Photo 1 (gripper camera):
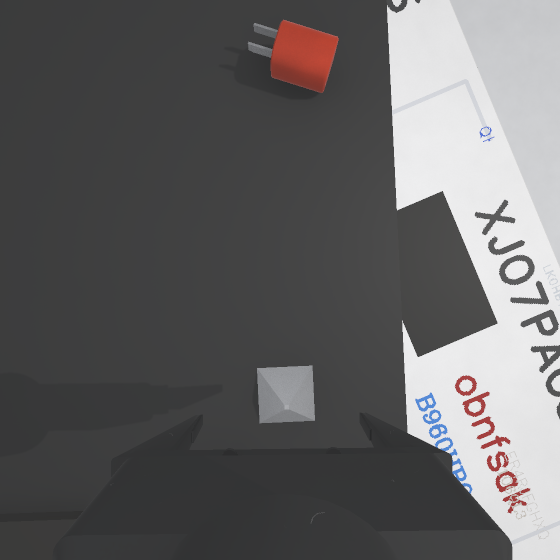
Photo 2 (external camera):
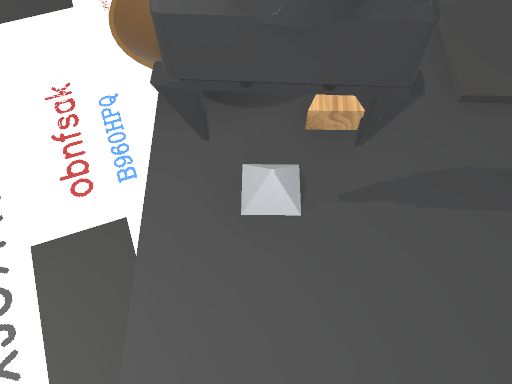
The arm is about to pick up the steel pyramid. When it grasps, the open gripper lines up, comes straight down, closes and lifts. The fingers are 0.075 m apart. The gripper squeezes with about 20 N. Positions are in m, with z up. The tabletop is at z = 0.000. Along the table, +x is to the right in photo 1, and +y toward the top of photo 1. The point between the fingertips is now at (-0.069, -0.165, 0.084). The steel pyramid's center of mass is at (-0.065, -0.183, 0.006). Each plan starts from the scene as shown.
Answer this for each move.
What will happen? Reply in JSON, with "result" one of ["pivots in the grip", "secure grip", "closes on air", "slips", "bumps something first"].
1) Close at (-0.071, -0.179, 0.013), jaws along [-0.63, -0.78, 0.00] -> {"result": "slips"}
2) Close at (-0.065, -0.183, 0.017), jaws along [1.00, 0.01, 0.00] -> {"result": "slips"}
